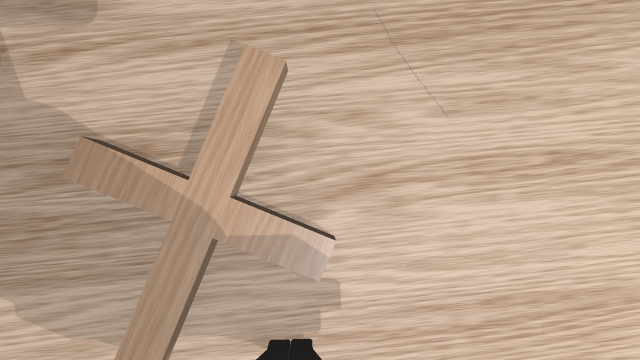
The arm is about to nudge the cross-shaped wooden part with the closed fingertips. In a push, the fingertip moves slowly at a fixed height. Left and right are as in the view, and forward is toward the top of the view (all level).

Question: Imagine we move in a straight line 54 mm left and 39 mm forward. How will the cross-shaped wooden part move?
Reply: It slides, and turns clockwise by about 25° (seen from above).
